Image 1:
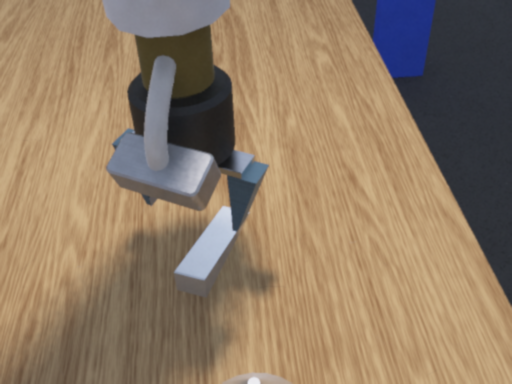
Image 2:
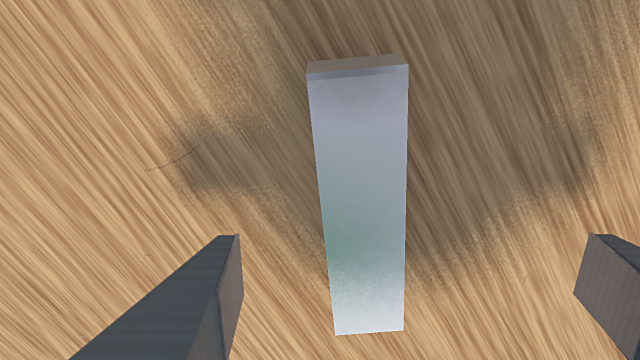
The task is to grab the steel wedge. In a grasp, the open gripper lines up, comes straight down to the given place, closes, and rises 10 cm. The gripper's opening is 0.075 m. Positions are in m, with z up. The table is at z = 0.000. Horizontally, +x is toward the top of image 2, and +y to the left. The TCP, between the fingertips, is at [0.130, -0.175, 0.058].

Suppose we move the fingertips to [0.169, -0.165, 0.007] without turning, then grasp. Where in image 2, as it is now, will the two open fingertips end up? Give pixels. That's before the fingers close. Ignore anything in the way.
[225, 51] and [483, 51]

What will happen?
It's held firmly, and lifts cleanly.

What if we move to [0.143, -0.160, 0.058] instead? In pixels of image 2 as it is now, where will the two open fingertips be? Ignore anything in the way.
[166, 209] and [524, 208]
